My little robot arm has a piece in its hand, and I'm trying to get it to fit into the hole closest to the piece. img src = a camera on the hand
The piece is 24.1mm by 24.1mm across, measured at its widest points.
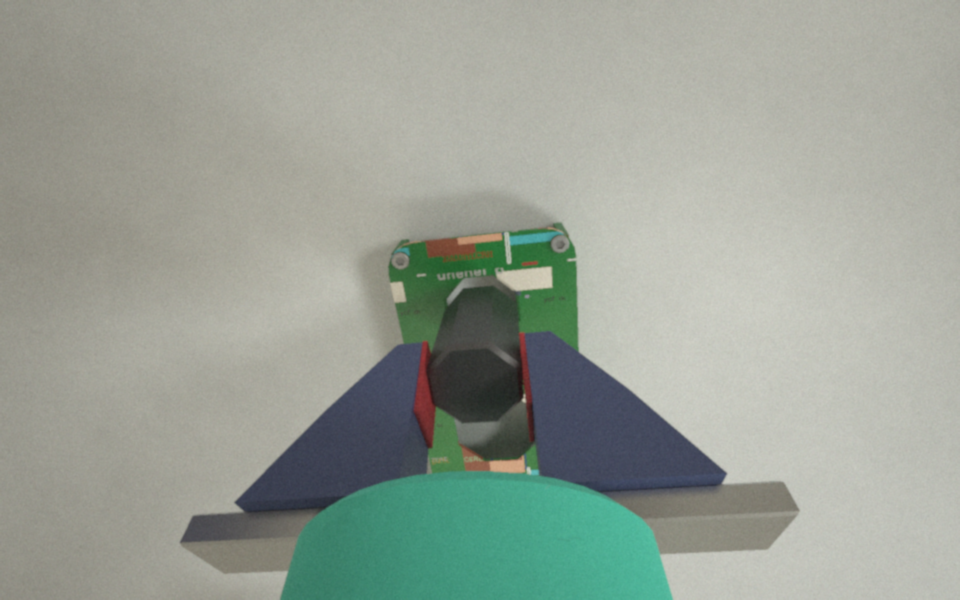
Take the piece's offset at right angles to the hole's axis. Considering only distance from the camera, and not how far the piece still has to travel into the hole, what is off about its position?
It is too close to the camera
